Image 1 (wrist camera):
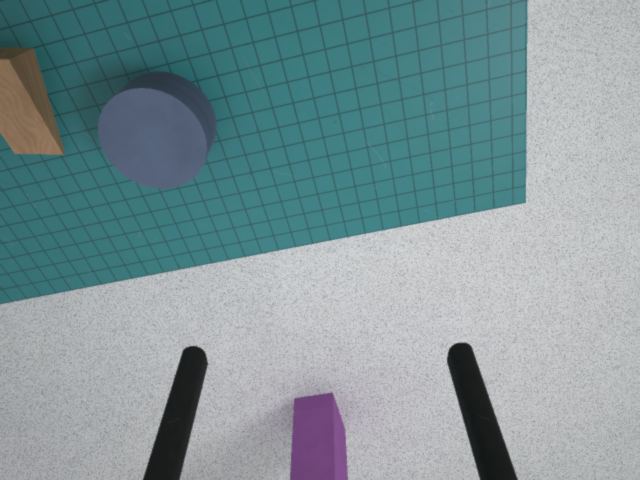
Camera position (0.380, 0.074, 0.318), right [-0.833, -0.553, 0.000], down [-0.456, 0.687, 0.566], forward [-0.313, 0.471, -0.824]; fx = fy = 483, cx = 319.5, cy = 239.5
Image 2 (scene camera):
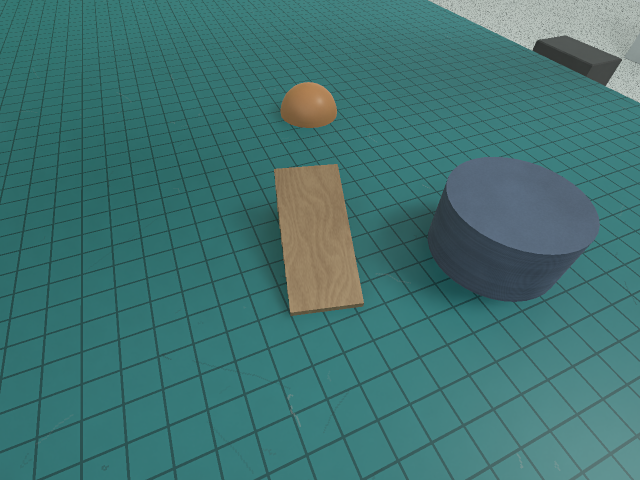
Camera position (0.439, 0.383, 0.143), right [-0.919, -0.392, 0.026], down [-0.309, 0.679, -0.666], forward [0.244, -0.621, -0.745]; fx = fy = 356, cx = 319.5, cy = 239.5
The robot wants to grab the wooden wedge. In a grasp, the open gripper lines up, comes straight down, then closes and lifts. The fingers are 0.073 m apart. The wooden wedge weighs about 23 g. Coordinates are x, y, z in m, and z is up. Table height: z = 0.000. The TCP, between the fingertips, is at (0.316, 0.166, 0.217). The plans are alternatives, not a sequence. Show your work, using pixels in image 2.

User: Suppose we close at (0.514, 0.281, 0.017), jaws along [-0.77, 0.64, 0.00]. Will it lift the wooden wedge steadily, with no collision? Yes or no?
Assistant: Open fingertips: (232, 180) and (284, 276)
Their height above the table: 0.017 m
Way in: clear.
Between the pads: nothing. They close 0.004 m to the side of it.
Answer: No

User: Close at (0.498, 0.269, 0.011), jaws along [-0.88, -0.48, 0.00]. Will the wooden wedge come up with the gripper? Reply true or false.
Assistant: Open fingertips: (222, 229) and (364, 222)
Their height above the table: 0.011 m
Way in: clear.
The fingers overlap it by 0.011 m from their tips.
Width at the pads: 0.033 m
Once gripped, the pads press on it head-on.
Weight: about 23 g
Center of mass: (312, 226), 0.000 m horizontally from the middle of where it's gripped
The pads can hold that.
Answer: true

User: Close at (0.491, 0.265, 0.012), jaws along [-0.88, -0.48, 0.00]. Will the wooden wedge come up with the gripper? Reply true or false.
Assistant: Open fingertips: (238, 225) and (379, 218)
Their height above the table: 0.012 m
Way in: clear.
The fingers overlap it by 0.011 m from their tips.
Width at the pads: 0.033 m
Once gripped, the pads press on it head-on.
Weight: about 23 g
Center of mass: (312, 226), 0.001 m horizontally from the middle of where it's gripped
The pads can hold that.
Answer: true

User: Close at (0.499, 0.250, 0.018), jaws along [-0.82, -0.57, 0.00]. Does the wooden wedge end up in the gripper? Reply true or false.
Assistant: Open fingertips: (239, 200) and (373, 184)
Their height above the table: 0.018 m
Way in: clear.
The fingers overlap it by 0.011 m from their tips.
Width at the pads: 0.033 m
Once gripped, the pads press on it head-on.
Weight: about 23 g
Center of mass: (312, 226), 0.018 m horizontally from the middle of where it's gripped
The pads can hold that.
Answer: true
